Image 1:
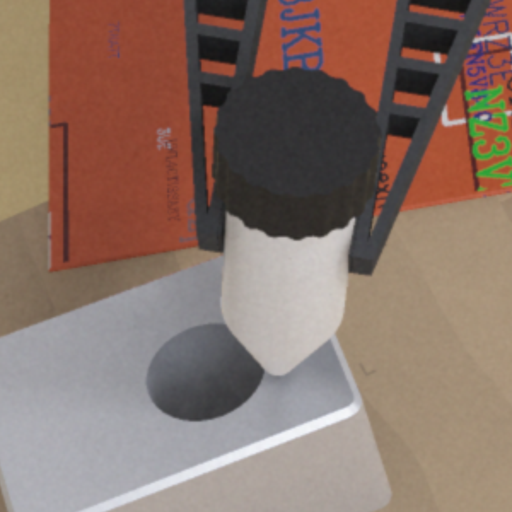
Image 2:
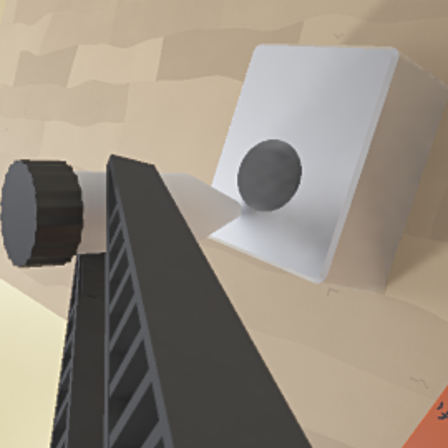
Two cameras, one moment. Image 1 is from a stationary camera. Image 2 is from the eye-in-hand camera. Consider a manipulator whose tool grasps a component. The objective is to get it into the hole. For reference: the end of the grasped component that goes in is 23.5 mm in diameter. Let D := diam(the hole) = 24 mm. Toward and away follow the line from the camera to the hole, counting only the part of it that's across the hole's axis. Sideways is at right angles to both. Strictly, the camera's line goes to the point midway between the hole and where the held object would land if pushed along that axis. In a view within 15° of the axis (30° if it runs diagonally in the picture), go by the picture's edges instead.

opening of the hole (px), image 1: (205, 371)
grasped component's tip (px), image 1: (277, 363)
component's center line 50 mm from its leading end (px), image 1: (290, 217)
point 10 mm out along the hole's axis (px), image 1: (194, 342)
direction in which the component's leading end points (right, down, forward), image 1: [-0.21, 0.60, 0.77]
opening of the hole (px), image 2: (267, 175)
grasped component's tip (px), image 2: (235, 209)
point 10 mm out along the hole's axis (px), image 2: (248, 168)
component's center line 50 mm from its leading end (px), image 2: (102, 211)
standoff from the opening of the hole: 2.3 mm
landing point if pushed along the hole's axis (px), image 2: (239, 210)
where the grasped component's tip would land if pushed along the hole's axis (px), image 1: (280, 369)
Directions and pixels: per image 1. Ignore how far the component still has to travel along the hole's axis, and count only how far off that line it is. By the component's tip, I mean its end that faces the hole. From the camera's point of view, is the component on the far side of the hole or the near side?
The near side
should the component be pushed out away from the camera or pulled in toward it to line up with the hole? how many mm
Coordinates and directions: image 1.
pushed out away from the camera, 6.3 mm
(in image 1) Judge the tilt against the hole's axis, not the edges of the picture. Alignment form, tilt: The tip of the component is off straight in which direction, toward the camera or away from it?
The tip is off straight by 7° away from the camera.
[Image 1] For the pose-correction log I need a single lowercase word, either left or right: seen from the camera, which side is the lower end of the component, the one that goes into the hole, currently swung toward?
left
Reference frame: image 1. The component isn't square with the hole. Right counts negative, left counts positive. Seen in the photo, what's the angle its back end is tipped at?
-13°
